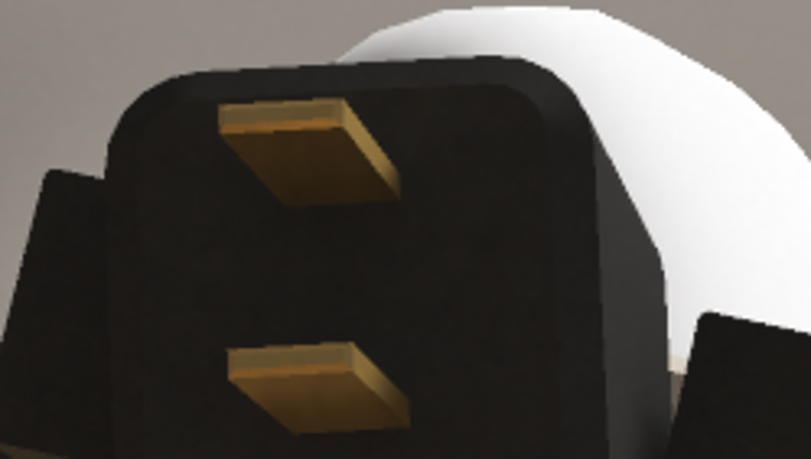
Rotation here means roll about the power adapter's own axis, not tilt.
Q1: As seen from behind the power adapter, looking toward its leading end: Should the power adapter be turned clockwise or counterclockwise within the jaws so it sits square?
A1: counterclockwise

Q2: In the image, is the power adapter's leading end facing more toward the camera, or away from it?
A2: toward

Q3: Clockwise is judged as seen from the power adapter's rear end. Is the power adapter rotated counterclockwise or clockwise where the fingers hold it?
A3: clockwise

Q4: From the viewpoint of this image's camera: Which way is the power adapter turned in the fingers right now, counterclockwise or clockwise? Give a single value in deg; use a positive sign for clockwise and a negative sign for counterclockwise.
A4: -16

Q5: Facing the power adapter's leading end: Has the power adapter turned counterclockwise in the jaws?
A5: yes
